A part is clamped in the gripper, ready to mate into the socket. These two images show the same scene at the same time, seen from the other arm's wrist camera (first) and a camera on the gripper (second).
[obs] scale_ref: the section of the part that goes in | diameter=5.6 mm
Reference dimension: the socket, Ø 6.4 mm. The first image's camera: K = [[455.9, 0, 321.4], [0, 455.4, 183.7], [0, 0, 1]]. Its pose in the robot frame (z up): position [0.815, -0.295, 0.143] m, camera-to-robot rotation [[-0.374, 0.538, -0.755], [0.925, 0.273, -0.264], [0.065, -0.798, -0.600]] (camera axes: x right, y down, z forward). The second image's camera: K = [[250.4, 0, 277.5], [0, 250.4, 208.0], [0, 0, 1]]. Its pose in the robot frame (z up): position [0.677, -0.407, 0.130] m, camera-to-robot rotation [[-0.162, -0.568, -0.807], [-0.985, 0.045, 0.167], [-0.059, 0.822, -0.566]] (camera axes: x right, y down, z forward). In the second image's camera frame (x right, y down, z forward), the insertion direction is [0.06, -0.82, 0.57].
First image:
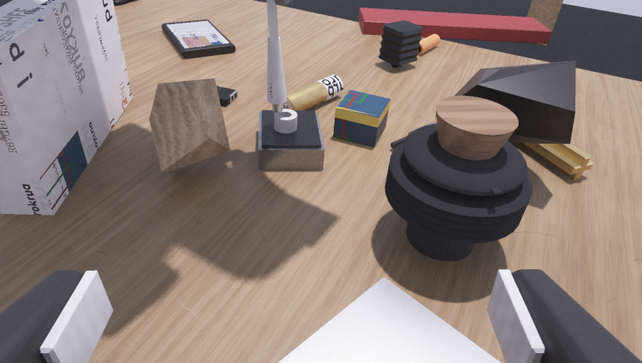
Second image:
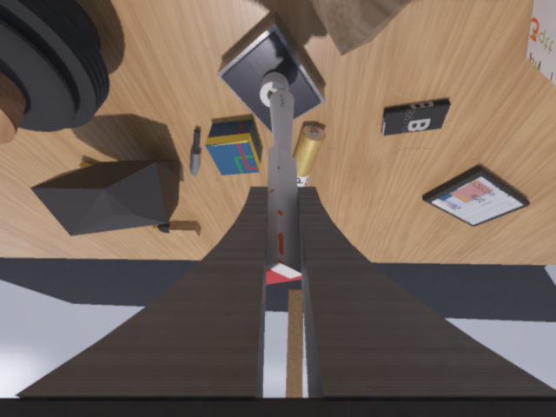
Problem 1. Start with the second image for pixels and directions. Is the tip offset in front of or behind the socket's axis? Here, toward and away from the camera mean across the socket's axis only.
in front

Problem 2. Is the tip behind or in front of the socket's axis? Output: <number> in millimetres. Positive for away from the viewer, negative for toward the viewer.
-2.6

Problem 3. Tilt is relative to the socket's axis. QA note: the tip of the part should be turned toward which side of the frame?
Right

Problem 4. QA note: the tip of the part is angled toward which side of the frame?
Left

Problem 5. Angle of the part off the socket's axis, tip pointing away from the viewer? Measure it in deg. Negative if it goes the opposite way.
1
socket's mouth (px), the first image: [285, 114]
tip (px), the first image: [277, 110]
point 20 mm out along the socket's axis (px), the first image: [286, 80]
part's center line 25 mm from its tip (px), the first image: [275, 65]
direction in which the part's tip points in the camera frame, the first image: [-0.01, 0.81, 0.59]
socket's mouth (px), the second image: [273, 95]
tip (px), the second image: [281, 94]
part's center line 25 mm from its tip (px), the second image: [282, 129]
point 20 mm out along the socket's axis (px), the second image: [270, 123]
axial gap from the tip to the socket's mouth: 2.3 mm
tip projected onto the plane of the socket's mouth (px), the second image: [281, 91]
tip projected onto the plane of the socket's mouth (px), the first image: [277, 114]

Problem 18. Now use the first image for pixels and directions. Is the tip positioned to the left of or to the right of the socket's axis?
left
